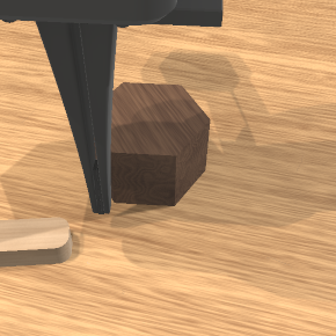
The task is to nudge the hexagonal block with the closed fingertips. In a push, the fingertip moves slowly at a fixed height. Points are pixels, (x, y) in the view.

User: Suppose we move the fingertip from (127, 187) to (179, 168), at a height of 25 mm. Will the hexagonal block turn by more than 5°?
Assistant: Yes
